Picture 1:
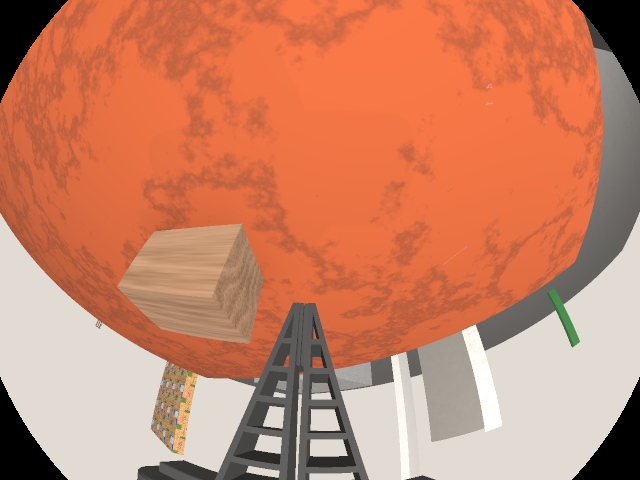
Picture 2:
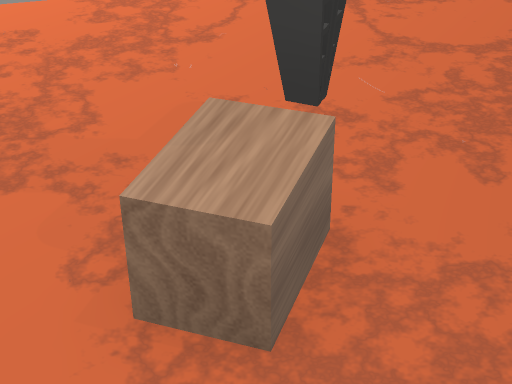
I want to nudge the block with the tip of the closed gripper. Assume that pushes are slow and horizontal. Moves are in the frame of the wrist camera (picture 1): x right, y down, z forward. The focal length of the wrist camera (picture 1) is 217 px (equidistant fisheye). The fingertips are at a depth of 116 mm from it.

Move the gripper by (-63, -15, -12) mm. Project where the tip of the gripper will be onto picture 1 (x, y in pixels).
(191, 283)

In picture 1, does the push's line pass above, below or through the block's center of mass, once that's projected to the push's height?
Above it

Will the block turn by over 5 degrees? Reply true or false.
true
